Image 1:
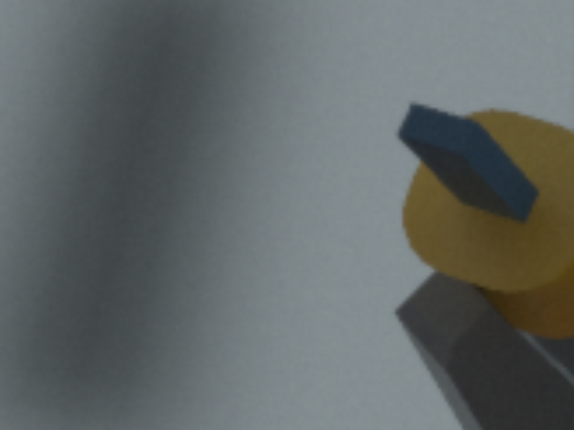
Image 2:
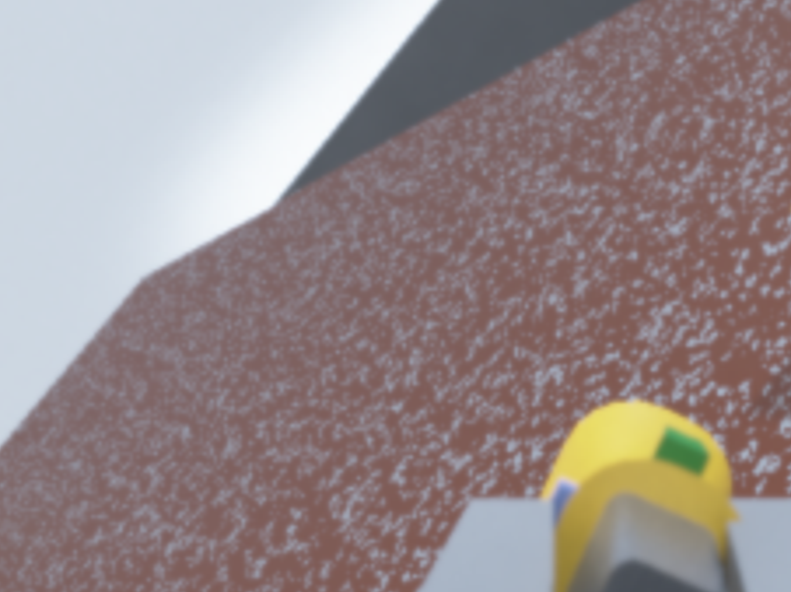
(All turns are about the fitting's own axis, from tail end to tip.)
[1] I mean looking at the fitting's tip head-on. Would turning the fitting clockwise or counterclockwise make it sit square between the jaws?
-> Clockwise
